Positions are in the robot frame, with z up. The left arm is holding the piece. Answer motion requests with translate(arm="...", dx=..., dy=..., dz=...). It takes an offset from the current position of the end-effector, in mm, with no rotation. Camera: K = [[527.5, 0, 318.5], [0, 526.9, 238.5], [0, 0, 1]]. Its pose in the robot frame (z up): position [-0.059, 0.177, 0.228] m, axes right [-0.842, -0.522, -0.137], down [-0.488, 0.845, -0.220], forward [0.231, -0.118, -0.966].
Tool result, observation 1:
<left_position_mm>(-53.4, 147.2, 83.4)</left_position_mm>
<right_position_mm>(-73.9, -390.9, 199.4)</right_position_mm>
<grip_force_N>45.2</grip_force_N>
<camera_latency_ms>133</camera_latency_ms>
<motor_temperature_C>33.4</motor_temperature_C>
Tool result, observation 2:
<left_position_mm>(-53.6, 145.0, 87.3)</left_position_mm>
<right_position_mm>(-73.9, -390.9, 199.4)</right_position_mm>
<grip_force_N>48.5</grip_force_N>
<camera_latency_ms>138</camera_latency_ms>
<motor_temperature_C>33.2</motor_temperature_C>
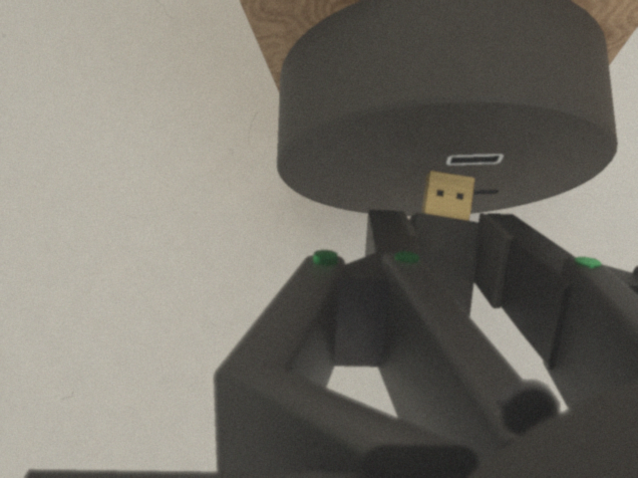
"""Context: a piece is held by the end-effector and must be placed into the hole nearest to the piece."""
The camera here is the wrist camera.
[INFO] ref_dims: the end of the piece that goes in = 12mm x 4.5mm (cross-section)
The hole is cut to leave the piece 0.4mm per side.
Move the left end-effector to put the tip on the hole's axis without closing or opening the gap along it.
translate(arm="left", dx=-6.0, dy=-3.6, dz=-3.3)
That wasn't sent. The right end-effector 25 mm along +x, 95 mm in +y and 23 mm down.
translate(arm="right", dx=25.0, dy=95.0, dz=-23.0)
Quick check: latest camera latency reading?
138 ms
